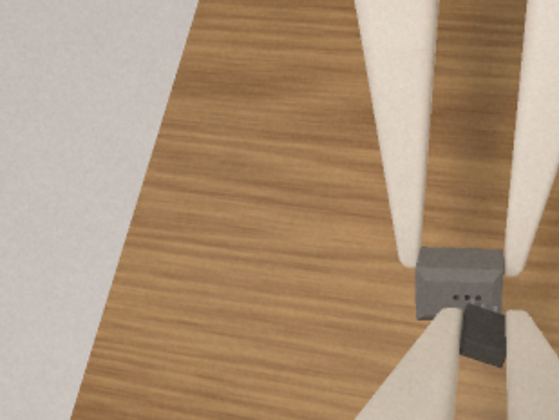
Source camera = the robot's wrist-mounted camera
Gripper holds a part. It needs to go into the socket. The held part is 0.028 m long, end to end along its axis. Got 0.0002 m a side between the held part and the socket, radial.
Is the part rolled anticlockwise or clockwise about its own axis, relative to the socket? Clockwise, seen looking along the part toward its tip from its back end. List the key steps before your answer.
Across its tip, its midline runs from [471, 299] to [496, 308]
Matched to the socket, that would run from [470, 303] to [497, 304]
So it's rolled about 18° clockwise
Answer: Clockwise
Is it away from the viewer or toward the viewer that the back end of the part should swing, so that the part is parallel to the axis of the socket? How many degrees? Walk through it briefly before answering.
Tip at [483, 304]
20 mm back along its center line: [483, 337]
If it were straight, that would be at [482, 344]
The difference has a component of 7.1 px toward the viewer
At about 4.43 px/mm, that's 7.1 / 4.43 = 1.6 mm
Its back end leans asin(1.6 / 20) = 5° that way, so its tip points away from the viewer
Answer: Away, 5°
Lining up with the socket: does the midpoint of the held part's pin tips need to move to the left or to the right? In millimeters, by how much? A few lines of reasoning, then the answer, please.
Tip at [483, 304], socket at [467, 298]
Gap along the axis ≈ 0.2 mm
Pushed straight in, it lands at [483, 303]
Its miss has a component of 16.8 px to the right
Scale that way ≈ 4.42 px/mm
Offset = 16.8 / 4.42 = 3.8 mm
Answer: Left, 3.8 mm
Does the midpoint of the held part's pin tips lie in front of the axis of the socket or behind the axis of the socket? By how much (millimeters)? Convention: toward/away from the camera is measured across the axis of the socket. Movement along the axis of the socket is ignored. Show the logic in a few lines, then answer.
Tip at [483, 304], socket at [467, 298]
Gap along the axis ≈ 0.2 mm
Pushed straight in, it lands at [483, 303]
Its miss has a component of 4.5 px away from the viewer
Scale that way ≈ 4.04 px/mm
Offset = 4.5 / 4.04 = 1.1 mm
Answer: Behind, 1.1 mm
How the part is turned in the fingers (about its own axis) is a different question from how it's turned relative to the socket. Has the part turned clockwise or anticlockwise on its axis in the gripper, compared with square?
Clockwise
